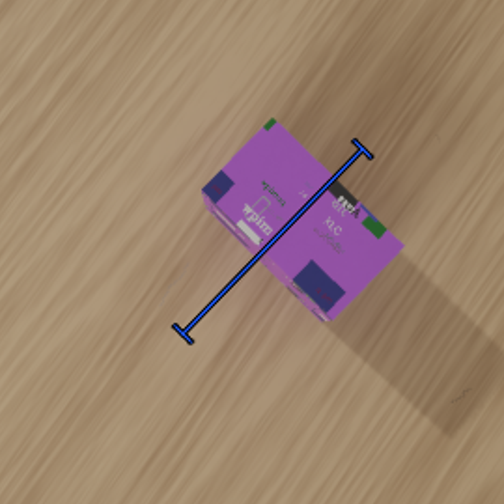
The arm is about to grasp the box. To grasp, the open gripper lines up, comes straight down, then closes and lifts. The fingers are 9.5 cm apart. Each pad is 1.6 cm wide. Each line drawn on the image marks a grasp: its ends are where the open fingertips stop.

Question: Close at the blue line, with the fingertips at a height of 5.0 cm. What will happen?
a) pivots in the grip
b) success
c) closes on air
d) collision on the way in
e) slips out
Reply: b
